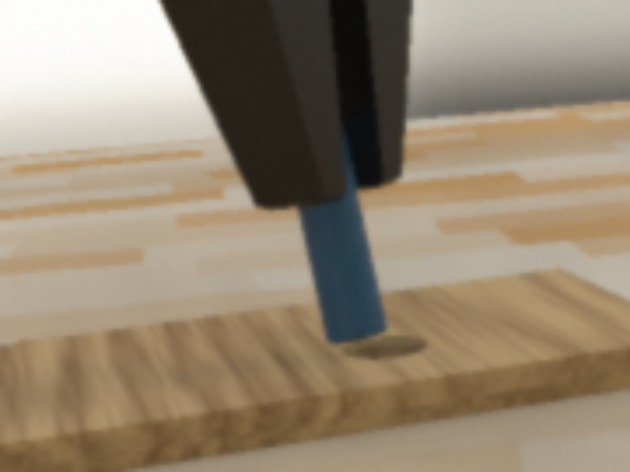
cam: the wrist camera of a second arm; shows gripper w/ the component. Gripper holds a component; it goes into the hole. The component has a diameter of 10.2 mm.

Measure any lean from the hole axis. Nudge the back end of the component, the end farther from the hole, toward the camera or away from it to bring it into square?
Toward the camera
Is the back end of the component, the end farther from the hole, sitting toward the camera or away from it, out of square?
Away from it
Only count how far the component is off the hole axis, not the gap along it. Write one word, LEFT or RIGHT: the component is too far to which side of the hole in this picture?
LEFT
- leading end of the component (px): (357,337)
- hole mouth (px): (384,347)
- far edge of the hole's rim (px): (383,338)
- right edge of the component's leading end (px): (385,331)
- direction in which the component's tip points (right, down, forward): [0.22, 0.98, -0.02]
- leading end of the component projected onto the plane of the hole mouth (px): (359,351)
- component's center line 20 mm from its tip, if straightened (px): (348,216)
